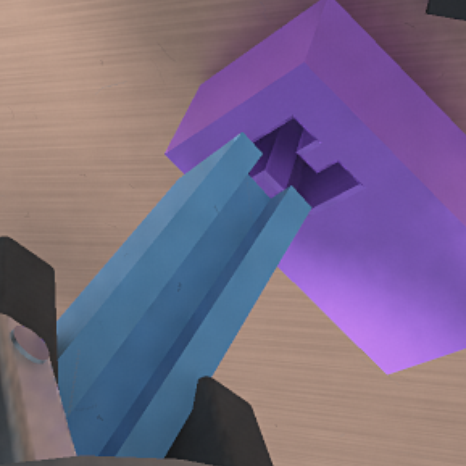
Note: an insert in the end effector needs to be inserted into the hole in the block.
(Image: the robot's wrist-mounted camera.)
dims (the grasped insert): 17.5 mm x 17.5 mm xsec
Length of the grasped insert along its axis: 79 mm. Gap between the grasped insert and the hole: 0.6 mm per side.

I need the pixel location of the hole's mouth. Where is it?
[289, 174]

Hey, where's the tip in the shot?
[243, 191]

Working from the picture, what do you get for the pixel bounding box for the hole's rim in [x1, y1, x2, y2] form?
[227, 125, 355, 220]

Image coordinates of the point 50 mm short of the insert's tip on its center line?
[115, 367]

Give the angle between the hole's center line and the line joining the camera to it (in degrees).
39 degrees

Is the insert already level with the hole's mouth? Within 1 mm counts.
no

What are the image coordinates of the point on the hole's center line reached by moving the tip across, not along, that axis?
[268, 237]

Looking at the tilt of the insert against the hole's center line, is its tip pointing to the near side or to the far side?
far side

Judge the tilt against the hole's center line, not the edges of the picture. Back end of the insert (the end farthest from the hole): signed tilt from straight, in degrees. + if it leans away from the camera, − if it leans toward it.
-5°

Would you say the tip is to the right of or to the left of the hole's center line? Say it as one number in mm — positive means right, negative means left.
-7

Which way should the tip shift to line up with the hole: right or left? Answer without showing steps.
right

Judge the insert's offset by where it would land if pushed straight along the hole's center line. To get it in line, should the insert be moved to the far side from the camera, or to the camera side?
To the far side from the camera, 8 mm.

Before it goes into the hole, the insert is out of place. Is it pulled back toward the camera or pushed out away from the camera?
Pulled back

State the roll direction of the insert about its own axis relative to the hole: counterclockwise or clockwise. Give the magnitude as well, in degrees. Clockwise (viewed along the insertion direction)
counterclockwise, 4 degrees

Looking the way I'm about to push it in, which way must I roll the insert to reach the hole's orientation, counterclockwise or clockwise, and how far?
Clockwise, 4°.
